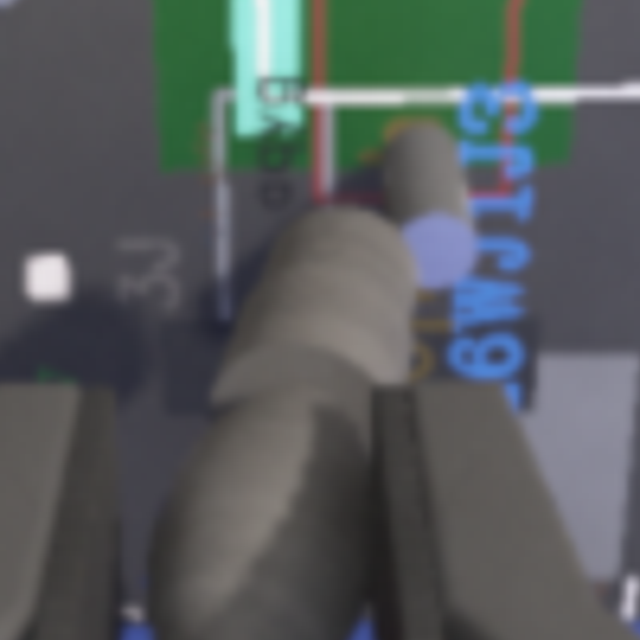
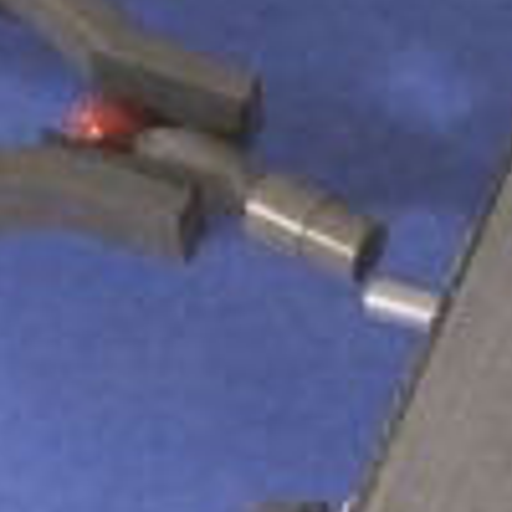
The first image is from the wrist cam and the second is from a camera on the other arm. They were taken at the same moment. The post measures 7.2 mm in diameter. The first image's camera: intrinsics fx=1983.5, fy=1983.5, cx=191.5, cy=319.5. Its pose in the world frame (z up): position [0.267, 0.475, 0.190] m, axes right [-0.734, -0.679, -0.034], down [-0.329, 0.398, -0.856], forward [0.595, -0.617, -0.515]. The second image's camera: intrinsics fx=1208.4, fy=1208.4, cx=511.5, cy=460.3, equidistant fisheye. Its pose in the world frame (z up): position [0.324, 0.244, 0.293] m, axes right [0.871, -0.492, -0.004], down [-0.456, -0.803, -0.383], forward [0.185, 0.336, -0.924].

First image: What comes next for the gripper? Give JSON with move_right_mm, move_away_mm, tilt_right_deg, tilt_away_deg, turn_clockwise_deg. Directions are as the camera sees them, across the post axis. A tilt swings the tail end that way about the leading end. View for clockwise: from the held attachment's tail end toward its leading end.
{"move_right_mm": 8.0, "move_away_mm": 1.2, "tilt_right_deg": 10, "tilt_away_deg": 2, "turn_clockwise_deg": 0}
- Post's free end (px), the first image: [436, 251]
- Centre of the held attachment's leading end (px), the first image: [343, 272]
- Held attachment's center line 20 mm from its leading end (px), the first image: [308, 397]
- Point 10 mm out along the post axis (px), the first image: [445, 310]
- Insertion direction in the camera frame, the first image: [0.03, -0.52, 0.86]
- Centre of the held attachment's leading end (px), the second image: [370, 253]
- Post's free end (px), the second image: [372, 295]
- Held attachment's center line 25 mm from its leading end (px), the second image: [260, 200]
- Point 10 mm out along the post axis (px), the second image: [322, 280]
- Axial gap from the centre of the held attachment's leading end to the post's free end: 4 mm
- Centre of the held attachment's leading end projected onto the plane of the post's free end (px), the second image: [389, 258]
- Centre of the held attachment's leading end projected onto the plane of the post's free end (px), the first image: [342, 250]
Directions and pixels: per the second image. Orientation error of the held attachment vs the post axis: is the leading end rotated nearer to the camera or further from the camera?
Nearer
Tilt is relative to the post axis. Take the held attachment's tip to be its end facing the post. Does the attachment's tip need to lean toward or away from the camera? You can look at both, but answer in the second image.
It needs to lean away from the camera.
